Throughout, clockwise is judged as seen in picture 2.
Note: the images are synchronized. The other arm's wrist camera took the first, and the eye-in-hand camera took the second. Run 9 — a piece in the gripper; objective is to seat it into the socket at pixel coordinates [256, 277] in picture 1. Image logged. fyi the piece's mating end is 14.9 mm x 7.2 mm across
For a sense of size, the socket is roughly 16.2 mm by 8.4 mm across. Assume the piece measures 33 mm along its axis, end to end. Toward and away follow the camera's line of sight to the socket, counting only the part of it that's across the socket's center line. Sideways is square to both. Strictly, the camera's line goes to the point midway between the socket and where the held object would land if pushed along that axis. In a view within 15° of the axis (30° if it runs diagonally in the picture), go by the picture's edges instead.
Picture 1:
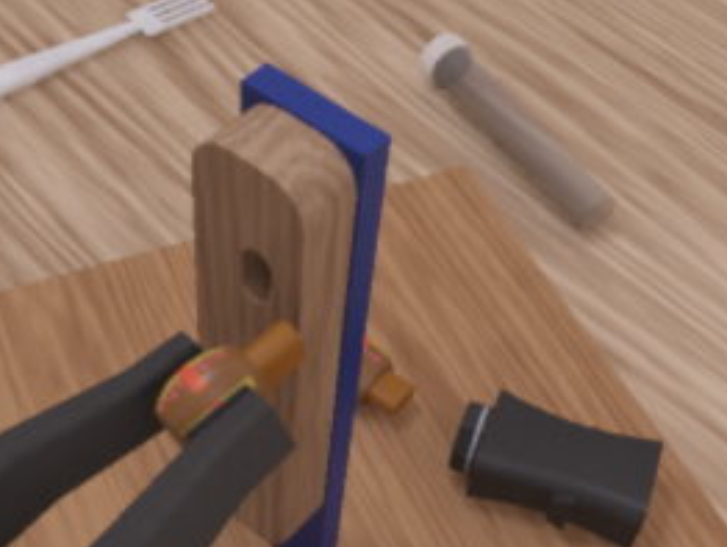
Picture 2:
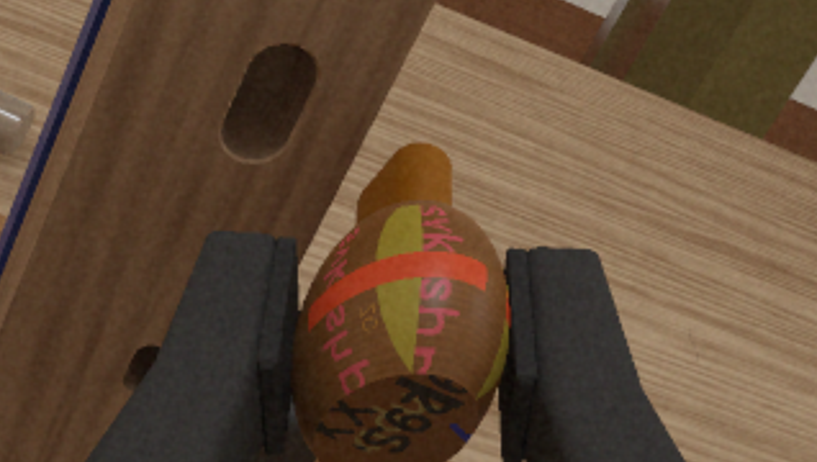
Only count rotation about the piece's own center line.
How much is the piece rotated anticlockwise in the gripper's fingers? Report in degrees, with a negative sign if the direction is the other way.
-30.4
